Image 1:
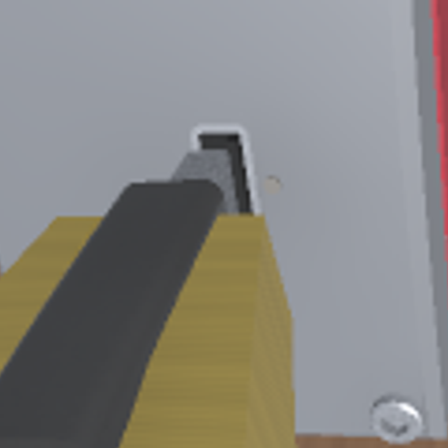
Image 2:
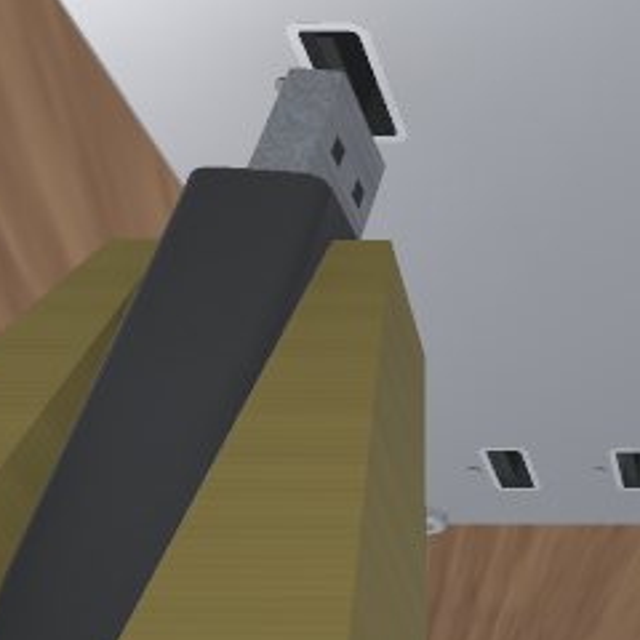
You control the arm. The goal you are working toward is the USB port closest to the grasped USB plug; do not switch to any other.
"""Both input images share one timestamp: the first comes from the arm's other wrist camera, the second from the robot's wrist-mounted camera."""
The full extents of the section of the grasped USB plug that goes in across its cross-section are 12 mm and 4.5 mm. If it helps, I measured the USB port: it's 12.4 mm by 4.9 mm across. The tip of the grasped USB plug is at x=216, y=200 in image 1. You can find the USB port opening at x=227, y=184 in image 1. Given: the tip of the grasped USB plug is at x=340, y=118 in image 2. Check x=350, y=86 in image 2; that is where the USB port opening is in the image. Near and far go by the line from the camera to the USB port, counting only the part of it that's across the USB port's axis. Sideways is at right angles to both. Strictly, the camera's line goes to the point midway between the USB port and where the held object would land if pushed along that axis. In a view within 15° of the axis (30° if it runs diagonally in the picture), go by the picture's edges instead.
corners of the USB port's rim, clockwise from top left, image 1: x=197, y=133, x=240, y=132, x=257, y=234, x=216, y=234
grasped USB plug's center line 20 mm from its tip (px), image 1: x=163, y=303
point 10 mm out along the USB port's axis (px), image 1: x=197, y=230
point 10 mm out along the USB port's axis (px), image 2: x=323, y=175
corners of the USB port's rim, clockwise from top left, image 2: x=296, y=30, x=357, y=31, x=398, y=135, x=343, y=135
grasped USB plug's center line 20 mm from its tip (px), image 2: x=263, y=321
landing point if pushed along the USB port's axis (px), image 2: x=350, y=86
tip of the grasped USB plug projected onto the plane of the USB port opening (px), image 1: x=227, y=184
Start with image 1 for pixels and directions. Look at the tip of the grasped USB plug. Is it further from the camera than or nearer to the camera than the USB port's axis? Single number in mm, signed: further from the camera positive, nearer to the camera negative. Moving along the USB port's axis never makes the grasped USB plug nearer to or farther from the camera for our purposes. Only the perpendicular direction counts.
0
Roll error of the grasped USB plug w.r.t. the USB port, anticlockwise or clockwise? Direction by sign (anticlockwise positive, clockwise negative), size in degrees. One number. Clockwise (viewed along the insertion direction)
0
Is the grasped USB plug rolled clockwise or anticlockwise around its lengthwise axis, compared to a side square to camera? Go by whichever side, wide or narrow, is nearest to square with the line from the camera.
anticlockwise
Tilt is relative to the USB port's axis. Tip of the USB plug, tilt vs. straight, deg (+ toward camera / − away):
-3°
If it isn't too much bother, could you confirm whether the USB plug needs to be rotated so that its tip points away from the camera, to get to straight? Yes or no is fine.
No
